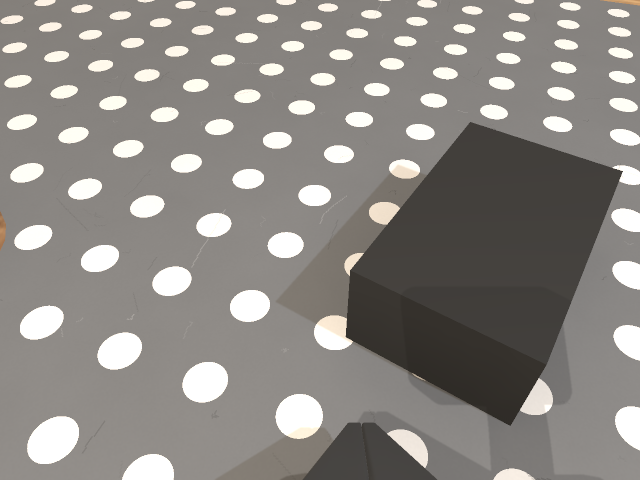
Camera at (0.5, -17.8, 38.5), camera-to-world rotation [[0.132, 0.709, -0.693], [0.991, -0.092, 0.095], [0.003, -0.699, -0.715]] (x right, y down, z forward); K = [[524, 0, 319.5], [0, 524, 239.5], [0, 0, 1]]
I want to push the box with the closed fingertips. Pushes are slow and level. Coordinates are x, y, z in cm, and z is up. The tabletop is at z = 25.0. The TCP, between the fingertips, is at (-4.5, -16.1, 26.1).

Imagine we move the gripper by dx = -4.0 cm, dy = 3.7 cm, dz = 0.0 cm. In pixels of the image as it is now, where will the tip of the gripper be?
(458, 298)

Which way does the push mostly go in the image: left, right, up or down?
up

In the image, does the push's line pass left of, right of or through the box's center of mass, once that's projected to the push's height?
Through it

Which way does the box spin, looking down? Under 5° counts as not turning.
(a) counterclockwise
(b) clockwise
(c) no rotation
c

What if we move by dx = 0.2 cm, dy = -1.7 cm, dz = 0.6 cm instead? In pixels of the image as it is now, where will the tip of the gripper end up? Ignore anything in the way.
(289, 454)
